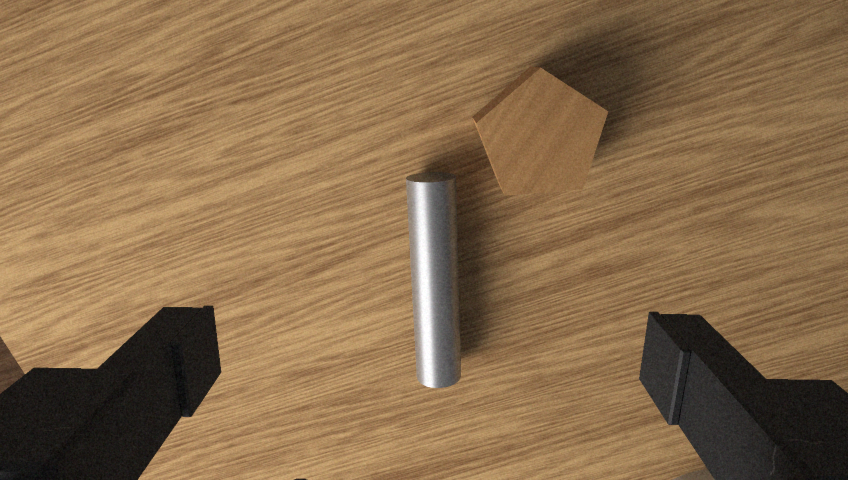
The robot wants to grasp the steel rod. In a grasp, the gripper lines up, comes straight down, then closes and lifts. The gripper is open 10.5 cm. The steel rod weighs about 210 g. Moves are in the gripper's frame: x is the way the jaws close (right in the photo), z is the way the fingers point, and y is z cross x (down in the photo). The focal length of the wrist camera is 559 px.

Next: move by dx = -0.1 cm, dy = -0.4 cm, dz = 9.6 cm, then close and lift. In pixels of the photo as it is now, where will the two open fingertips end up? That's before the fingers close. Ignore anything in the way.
[301, 217] and [558, 220]

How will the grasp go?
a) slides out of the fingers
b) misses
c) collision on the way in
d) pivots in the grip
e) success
e
